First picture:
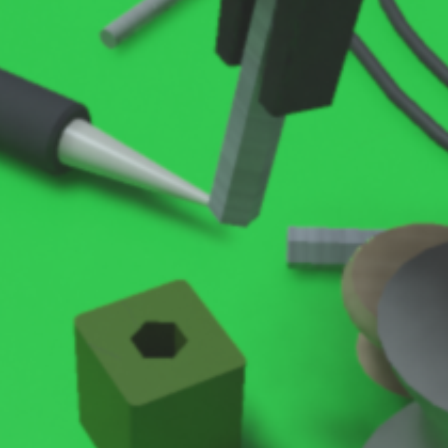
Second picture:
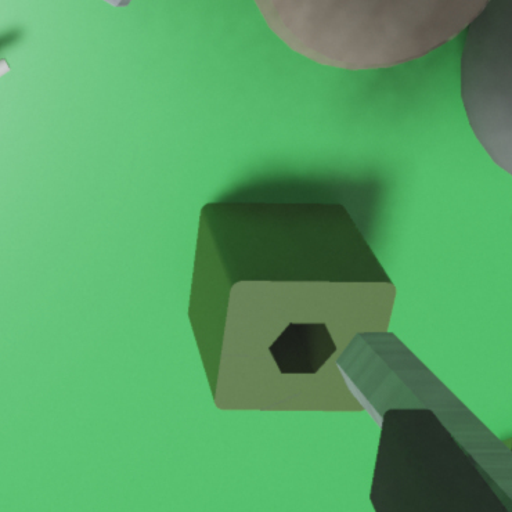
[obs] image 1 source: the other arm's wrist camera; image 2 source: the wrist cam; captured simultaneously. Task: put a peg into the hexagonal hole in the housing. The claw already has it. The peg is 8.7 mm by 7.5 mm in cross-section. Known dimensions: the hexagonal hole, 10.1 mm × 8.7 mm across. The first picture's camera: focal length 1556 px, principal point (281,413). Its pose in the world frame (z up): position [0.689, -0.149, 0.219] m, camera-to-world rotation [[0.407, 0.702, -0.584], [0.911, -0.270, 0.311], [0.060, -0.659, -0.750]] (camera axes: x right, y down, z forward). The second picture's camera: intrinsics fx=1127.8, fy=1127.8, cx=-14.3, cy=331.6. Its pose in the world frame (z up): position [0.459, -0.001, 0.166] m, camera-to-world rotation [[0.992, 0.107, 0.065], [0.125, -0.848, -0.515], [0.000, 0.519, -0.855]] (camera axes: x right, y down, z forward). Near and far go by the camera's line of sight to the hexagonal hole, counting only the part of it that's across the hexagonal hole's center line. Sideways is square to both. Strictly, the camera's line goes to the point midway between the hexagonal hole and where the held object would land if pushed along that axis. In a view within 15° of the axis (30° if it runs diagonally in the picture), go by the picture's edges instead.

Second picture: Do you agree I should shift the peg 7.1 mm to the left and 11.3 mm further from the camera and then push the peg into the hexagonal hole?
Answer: Not yet. Swing the peg's tail end 7° to the left and 7° further from the camera, pivoting on its tip. Then make that move, and guide it straight in.
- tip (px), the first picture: (232,212)
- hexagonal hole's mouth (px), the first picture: (159,339)
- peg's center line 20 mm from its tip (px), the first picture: (258,112)
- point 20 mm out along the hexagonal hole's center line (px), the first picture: (159,253)
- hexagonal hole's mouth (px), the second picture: (302,348)
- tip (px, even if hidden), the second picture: (369,359)
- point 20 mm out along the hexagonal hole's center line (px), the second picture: (339,429)
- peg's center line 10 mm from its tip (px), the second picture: (400,394)
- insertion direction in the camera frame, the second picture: [0.00, -0.52, 0.85]
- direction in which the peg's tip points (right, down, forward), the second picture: [-0.04, -0.37, 0.93]
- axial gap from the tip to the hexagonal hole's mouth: 23.7 mm
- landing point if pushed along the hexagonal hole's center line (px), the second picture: (320,268)
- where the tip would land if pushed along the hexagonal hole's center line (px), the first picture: (227,315)

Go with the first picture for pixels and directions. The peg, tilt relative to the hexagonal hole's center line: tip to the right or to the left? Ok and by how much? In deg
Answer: left, 9°
